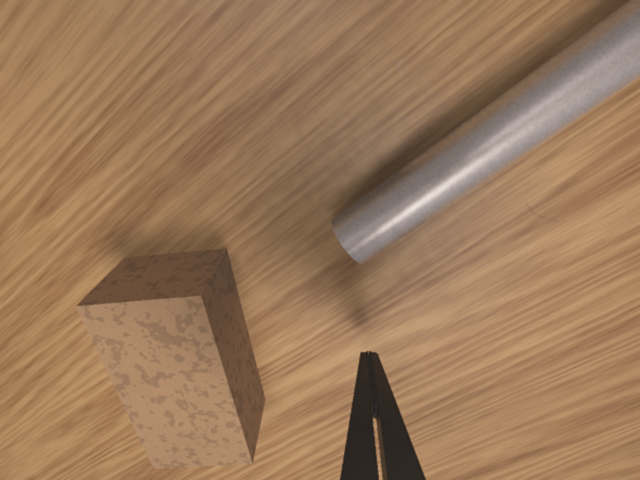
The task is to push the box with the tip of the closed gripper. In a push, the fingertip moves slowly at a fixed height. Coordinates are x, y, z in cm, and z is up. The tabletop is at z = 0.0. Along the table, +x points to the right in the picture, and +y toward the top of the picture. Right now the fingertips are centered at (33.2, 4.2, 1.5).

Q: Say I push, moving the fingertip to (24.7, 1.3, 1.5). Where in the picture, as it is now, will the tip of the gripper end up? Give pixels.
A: (161, 405)

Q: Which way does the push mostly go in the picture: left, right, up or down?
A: left

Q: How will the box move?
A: It slides, and turns clockwise by about 50° (seen from above).
